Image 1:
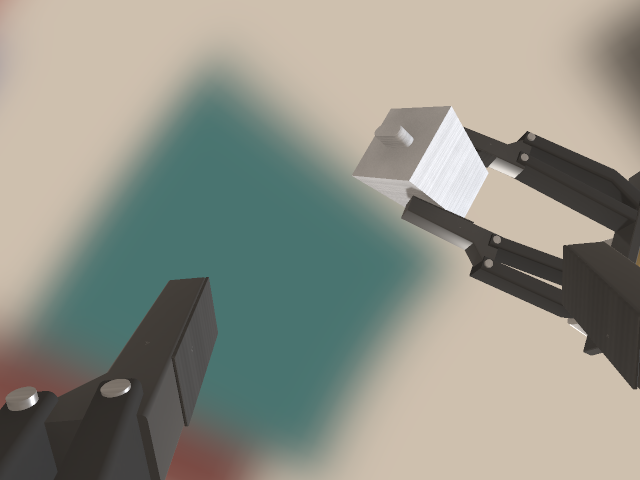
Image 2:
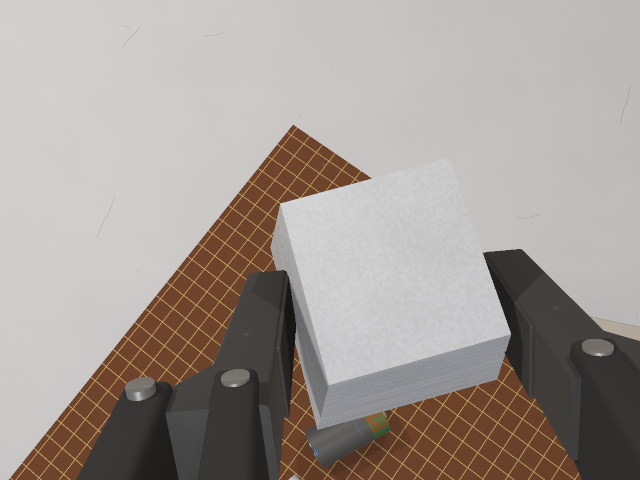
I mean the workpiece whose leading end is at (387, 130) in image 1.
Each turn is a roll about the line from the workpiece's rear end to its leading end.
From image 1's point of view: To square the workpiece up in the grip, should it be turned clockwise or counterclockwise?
Counterclockwise
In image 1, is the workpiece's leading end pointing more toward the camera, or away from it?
Toward
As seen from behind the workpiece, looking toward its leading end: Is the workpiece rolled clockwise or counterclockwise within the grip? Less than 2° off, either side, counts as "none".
Counterclockwise
